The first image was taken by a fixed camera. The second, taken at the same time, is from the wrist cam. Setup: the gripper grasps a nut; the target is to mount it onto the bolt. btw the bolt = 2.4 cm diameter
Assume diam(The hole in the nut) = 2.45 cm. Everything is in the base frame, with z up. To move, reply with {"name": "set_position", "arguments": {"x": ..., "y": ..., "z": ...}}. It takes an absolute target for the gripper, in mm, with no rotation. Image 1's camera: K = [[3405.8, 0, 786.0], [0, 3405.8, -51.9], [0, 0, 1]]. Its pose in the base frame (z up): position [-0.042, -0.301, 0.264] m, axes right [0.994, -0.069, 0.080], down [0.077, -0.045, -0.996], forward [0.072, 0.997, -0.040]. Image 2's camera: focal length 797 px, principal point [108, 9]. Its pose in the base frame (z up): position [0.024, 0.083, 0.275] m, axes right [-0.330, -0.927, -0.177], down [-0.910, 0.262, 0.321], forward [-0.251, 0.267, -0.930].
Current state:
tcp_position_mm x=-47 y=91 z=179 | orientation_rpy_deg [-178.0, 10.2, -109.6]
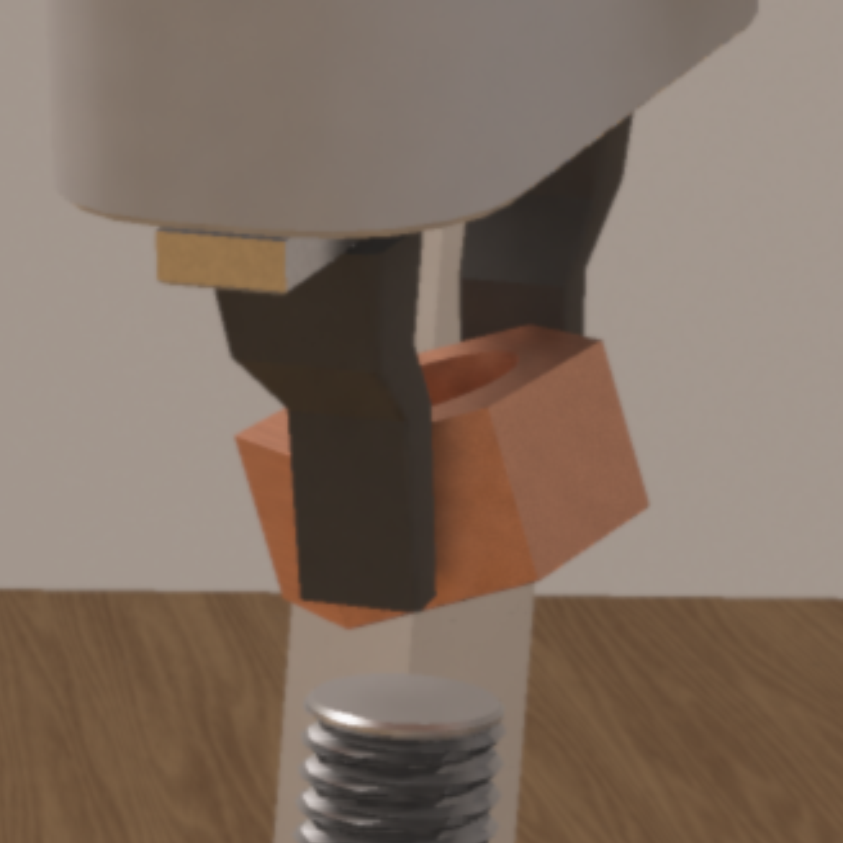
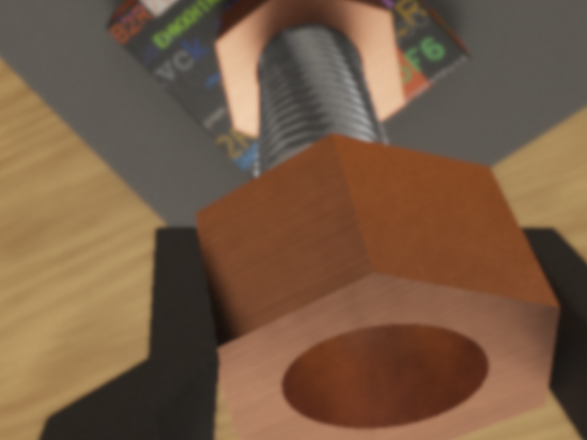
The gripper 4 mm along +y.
{"name": "set_position", "arguments": {"x": -47, "y": 95, "z": 179}}
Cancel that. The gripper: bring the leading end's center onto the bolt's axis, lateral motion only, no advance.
{"name": "set_position", "arguments": {"x": -53, "y": 93, "z": 179}}
